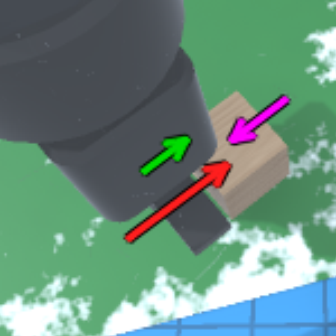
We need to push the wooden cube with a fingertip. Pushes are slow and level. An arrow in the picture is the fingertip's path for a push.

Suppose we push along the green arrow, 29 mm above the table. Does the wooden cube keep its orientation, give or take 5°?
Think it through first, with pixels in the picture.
The push goes from [144, 171] to [186, 139].
In the picture, it goes mostly right.
The center of mass is at [234, 156]. Projected to the push's height, it's at [231, 146].
The push's line passes above the center of mass.
Pushing right, above the center of mass, turns it clockwise.
Answer: No.
